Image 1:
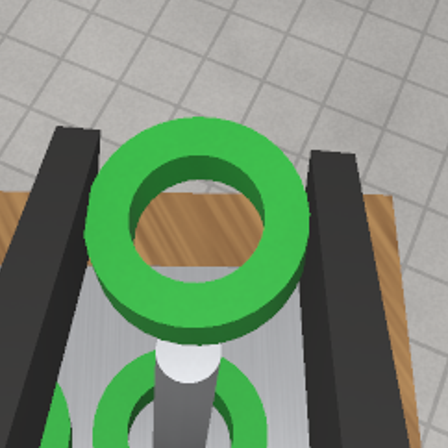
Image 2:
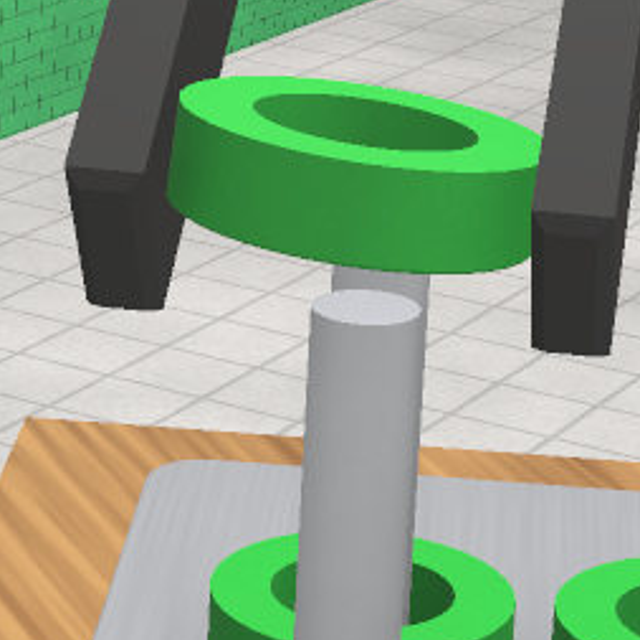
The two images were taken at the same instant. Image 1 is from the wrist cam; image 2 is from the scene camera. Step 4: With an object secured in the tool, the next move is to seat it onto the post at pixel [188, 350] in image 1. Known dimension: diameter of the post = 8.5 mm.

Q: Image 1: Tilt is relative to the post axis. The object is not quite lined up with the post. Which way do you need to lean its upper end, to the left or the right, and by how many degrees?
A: To the right, 5°

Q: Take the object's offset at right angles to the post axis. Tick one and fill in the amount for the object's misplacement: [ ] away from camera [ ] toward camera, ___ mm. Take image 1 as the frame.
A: Away from camera, 10.9 mm

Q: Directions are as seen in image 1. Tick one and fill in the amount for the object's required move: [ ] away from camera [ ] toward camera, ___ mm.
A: Toward camera, 10.9 mm

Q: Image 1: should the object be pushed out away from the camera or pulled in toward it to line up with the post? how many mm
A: pulled in toward the camera, 10.9 mm

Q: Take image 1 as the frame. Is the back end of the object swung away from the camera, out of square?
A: No

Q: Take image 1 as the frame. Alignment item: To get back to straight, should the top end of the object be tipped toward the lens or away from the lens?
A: The top end should be tipped 4° away from the lens.
